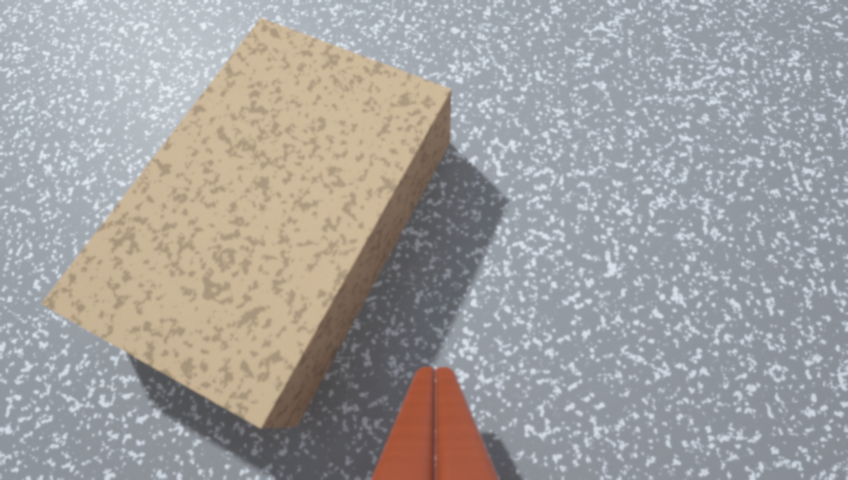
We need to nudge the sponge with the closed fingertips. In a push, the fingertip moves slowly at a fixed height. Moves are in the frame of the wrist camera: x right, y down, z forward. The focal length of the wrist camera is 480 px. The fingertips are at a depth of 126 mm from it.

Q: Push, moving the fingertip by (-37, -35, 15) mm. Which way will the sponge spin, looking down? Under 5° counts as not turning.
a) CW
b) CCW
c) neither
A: c

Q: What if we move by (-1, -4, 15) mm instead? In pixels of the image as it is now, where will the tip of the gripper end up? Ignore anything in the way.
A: (431, 347)
